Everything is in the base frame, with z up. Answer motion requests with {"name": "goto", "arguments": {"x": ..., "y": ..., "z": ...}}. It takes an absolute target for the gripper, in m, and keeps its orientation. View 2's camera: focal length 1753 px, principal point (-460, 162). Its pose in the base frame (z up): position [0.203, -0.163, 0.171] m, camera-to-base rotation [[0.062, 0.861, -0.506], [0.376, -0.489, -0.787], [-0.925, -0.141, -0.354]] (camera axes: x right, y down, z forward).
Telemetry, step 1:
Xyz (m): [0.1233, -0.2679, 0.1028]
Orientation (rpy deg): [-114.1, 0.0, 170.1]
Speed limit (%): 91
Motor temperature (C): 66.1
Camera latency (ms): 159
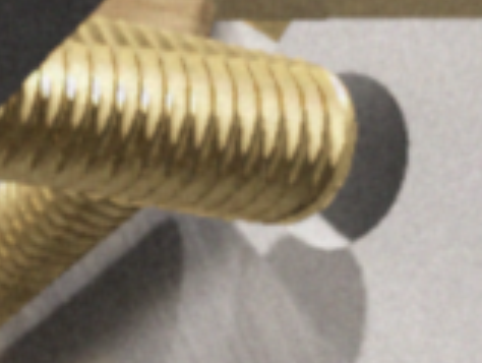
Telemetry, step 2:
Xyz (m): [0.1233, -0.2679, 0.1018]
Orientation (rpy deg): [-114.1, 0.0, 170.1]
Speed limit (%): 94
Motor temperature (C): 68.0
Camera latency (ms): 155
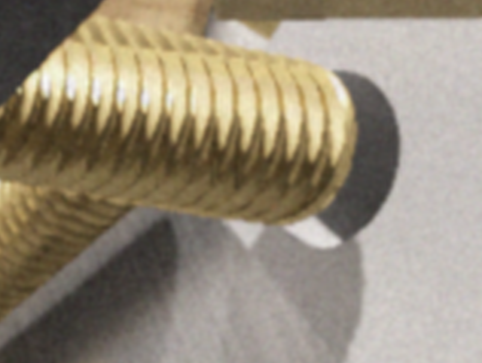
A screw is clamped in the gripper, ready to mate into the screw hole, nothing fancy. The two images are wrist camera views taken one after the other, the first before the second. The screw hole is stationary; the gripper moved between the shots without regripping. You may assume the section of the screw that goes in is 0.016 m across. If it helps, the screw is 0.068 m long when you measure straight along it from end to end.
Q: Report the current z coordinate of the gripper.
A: 0.1018 m
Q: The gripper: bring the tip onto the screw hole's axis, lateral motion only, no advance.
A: {"name": "goto", "arguments": {"x": 0.1232, "y": -0.2690, "z": 0.1018}}
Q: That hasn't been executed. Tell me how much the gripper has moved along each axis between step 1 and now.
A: [0.0000, 0.0000, -0.0010]
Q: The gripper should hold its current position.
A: {"name": "goto", "arguments": {"x": 0.1233, "y": -0.2679, "z": 0.1018}}
